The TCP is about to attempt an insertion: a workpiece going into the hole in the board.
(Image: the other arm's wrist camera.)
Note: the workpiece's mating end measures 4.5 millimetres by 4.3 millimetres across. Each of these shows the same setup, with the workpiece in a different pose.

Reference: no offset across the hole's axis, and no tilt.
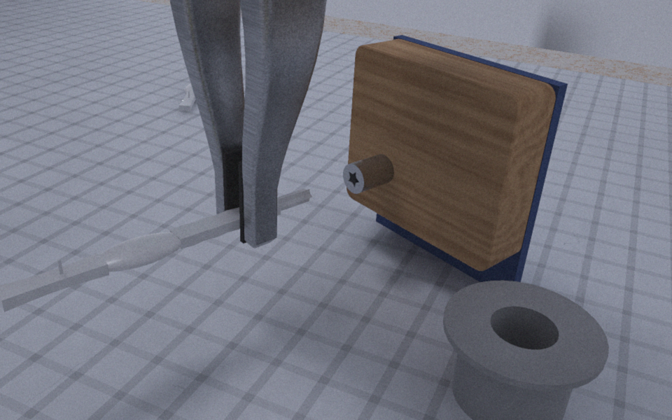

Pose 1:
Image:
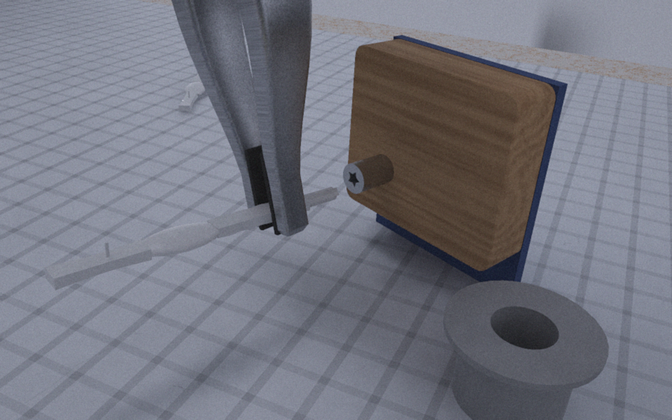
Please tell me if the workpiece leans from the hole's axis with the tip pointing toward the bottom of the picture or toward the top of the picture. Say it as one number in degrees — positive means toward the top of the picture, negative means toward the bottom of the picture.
-2
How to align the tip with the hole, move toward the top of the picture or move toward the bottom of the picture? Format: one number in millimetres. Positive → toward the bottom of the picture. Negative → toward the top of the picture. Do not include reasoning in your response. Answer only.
-2
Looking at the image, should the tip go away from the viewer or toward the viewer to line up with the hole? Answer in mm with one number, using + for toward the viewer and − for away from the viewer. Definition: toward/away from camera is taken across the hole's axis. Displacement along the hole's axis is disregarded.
2
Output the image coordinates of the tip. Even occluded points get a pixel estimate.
(335, 192)
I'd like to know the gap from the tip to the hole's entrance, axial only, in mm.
8

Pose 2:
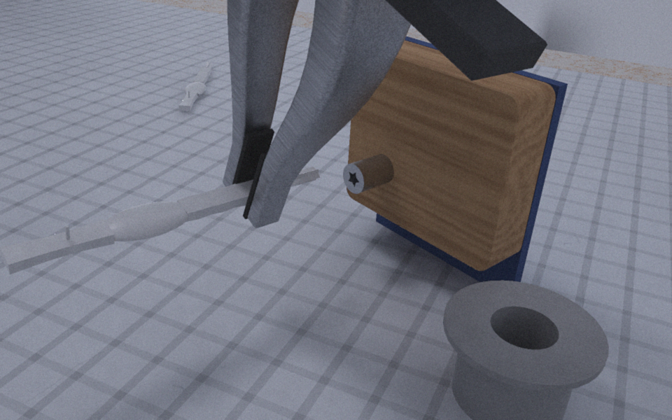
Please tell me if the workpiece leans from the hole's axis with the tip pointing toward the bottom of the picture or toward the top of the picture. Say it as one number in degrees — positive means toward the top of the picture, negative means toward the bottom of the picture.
-2
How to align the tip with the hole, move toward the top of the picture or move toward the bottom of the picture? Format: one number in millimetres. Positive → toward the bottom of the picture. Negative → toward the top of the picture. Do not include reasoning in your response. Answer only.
6
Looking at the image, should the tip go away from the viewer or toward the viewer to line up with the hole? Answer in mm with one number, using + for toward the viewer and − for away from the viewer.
-3
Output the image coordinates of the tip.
(316, 173)
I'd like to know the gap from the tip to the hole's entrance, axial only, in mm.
16

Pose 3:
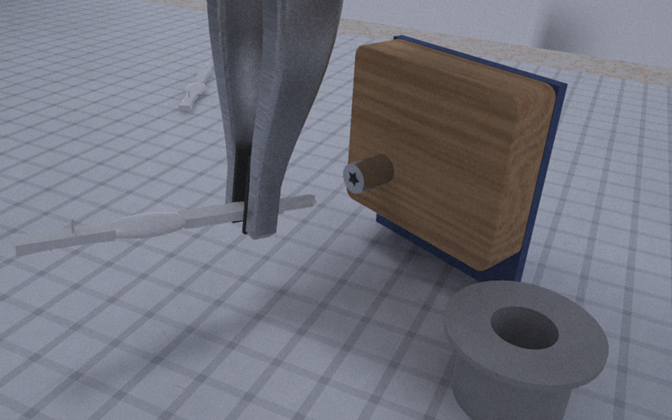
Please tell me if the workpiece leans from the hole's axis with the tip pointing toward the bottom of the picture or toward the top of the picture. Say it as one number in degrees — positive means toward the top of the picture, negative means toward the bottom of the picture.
-9
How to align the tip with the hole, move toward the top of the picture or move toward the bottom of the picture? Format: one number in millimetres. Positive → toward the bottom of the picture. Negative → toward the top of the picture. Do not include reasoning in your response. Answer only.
-2
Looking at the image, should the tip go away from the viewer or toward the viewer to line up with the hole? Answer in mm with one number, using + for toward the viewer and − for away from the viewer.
10
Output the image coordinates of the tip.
(313, 199)
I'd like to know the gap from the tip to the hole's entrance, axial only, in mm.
12

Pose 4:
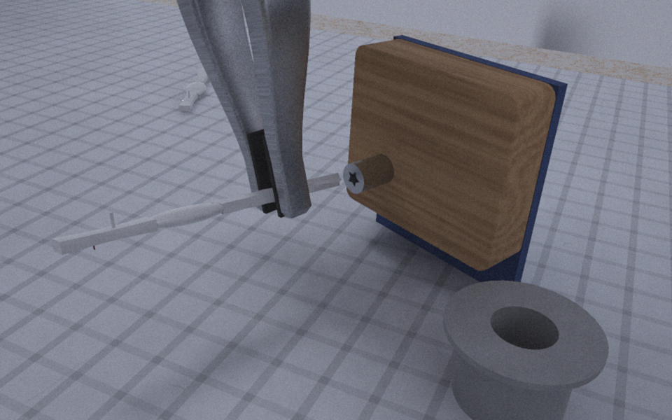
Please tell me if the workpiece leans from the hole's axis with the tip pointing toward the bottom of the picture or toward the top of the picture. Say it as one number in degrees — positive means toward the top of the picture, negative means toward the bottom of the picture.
-4
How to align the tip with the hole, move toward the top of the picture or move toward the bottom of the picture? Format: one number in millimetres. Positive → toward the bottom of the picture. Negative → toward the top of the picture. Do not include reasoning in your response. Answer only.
2
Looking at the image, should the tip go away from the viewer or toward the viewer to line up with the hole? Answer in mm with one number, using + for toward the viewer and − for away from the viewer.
3
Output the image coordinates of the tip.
(337, 179)
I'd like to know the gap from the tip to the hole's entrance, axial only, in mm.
4

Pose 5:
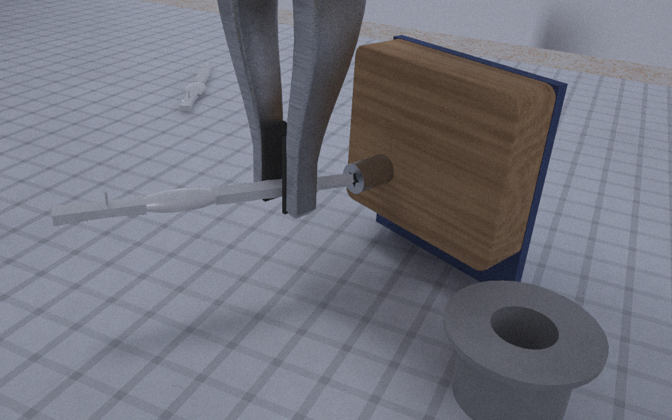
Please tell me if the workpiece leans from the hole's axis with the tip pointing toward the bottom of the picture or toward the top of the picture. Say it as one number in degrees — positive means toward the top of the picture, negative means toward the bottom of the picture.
-11
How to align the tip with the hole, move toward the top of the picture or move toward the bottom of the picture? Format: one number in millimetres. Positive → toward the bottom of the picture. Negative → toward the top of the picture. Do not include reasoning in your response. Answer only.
0
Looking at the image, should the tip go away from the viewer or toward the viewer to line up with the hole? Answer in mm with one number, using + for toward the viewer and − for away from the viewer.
-1
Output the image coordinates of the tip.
(351, 179)
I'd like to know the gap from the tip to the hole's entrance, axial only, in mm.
2

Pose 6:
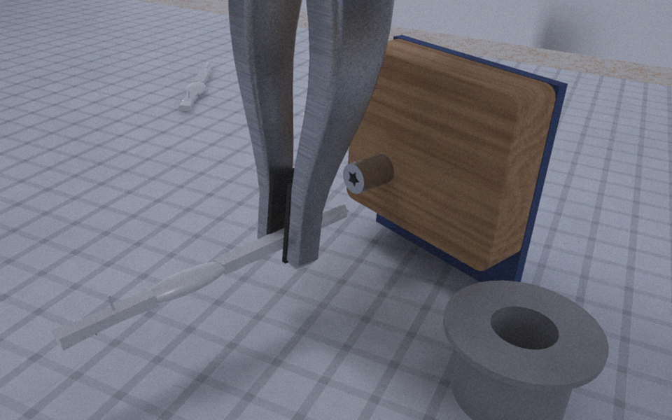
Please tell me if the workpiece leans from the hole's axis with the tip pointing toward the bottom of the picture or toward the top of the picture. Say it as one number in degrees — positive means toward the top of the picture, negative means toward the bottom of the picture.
3
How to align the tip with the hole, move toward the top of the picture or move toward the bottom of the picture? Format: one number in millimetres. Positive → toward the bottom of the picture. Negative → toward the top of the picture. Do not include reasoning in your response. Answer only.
-9
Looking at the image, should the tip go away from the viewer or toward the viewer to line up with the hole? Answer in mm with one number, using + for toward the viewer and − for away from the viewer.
-4
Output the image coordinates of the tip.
(344, 209)
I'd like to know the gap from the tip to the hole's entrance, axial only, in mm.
11

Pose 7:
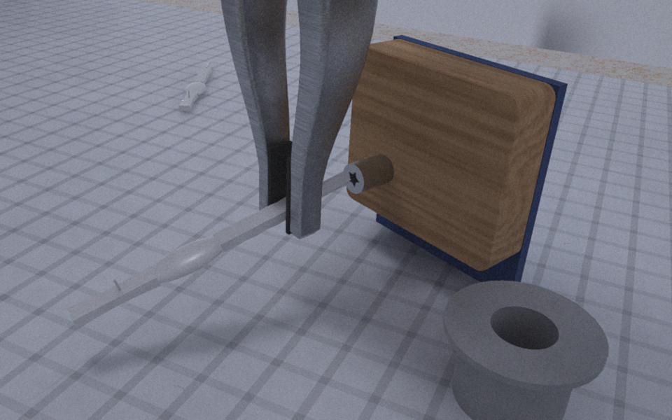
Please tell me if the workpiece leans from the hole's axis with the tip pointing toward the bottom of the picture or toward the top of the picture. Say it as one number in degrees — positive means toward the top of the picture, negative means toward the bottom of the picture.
8
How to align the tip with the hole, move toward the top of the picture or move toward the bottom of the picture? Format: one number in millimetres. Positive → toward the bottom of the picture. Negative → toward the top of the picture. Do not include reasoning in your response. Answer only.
1
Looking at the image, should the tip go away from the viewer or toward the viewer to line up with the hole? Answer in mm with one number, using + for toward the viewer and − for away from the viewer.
-6
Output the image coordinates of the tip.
(347, 176)
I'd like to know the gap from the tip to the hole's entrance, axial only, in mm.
7
